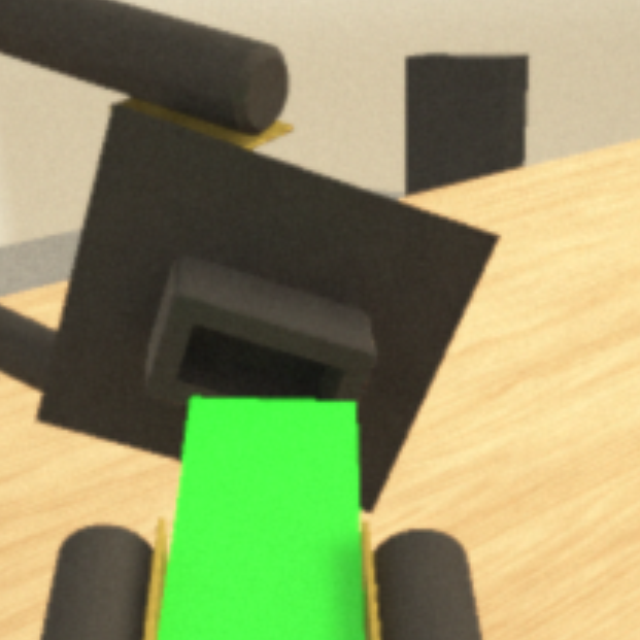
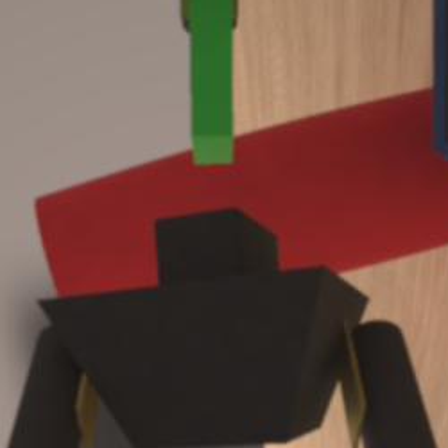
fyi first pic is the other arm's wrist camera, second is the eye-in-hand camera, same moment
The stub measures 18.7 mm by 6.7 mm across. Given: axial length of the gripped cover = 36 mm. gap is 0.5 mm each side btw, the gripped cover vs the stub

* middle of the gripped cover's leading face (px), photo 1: [260, 375]
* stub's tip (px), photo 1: [272, 425]
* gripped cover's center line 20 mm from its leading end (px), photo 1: [255, 306]
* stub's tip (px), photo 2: [212, 150]
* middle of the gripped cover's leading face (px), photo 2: [220, 227]
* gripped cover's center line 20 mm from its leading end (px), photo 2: [228, 345]
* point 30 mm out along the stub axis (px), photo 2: [214, 328]
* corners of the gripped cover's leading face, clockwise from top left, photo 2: [151, 219], [237, 205], [278, 235], [206, 245]
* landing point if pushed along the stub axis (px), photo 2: [219, 148]
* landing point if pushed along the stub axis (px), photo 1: [256, 433]
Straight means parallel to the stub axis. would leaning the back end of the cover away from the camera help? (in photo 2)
yes
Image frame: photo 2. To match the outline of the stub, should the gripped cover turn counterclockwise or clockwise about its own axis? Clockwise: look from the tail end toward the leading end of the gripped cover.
clockwise
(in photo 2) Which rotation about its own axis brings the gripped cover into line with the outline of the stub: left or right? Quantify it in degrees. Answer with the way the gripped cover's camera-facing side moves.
18 degrees right
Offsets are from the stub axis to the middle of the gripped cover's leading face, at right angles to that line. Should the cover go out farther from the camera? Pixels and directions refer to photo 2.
Yes
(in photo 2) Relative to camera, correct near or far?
Far
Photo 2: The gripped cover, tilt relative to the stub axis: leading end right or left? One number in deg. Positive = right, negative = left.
-4
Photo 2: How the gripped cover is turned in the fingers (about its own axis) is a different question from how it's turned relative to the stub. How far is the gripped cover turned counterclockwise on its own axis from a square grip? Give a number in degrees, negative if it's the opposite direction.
18
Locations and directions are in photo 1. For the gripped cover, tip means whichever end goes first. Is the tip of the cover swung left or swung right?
It's swung right.
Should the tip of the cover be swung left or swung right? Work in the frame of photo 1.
It should be swung left.
